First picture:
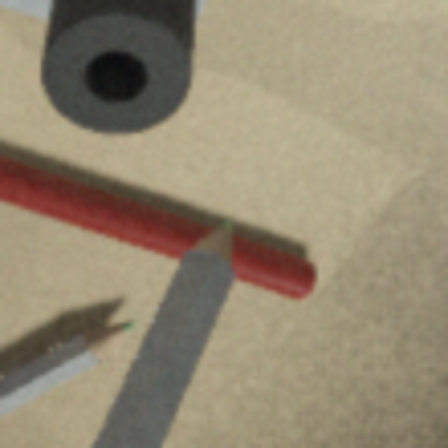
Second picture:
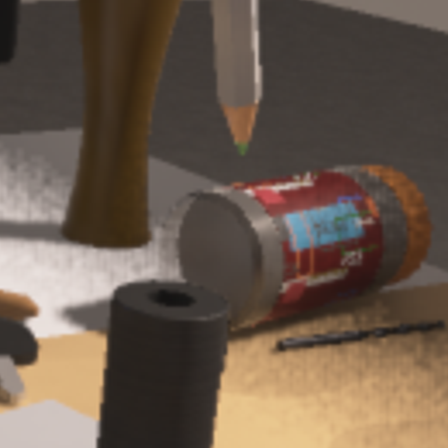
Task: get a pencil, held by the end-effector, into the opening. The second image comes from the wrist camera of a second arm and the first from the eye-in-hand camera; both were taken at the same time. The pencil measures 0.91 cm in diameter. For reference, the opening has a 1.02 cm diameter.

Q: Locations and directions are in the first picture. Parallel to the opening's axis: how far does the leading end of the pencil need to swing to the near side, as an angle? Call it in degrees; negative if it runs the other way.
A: 4
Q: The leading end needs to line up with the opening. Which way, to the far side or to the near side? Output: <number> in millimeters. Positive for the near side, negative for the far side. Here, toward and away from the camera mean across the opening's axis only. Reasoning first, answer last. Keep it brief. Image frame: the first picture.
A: The first picture: leading end at (228, 222), opening at (115, 77)
The second picture: leading end at (242, 154), opening at (170, 298)
Let g be the gap along the axis, d the offset away from the first picture's camera, and s the offset to the right in the first picture
s ≈ 18.6 mm
In the first picture it looks 19.3 mm out along the axis: 0.6 g + 0.8 d - 0.05 s = 19.3
In the second picture it looks 31.2 mm out along the axis: 0.95 g - 0.13 d + 0.29 s = 31.2
Solving: g = 27.8 mm, d = 4.5 mm
Answer: 4.5
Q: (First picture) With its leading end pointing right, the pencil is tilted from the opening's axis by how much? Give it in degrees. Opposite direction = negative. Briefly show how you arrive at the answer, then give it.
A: Leading end at (228, 222)
30 mm back along its center line: (169, 352)
If it were straight, that would be at (223, 372)
The difference has a component of 55.3 px left
At about 7.55 px/mm, that's 55.3 / 7.55 = 7.3 mm
Its rear end leans asin(7.3 / 30) = 14° that way, so its leading end points right
Answer: 14
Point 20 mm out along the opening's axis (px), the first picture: (106, 159)
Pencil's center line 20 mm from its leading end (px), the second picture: (237, 64)
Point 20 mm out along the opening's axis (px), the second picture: (181, 203)
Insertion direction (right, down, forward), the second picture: [-0.09, 0.96, 0.27]
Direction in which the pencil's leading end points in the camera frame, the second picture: [0.10, 0.90, 0.43]
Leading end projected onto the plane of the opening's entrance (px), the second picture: (227, 281)
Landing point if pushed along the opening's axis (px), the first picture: (232, 104)
